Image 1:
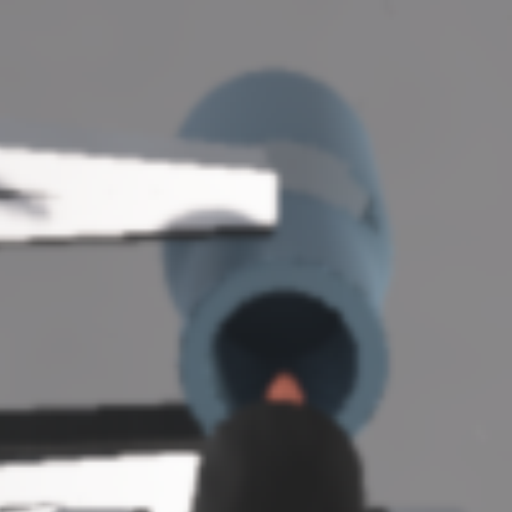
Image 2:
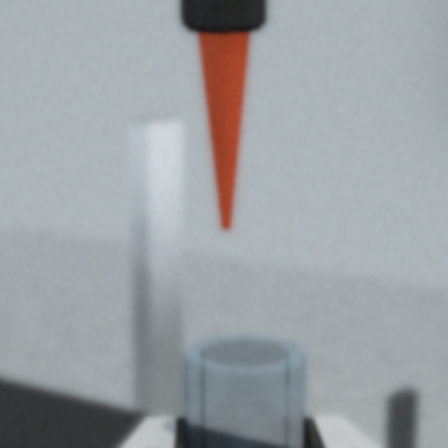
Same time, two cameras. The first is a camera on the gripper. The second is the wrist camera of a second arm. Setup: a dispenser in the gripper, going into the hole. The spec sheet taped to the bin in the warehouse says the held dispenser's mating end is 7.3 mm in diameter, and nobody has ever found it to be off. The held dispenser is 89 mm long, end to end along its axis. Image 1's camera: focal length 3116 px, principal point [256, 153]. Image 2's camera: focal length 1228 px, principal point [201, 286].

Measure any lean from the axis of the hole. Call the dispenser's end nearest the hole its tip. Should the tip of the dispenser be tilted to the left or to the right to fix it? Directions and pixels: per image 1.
The tip should be tilted to the left.
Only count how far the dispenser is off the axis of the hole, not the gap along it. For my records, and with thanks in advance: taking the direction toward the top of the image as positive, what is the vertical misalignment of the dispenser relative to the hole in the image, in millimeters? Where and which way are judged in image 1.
+2.7 mm
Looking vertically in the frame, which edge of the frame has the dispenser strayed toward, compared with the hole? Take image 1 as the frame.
The top edge
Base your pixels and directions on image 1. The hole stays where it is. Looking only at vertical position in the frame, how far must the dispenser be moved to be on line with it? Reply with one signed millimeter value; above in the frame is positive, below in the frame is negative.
-2.7 mm
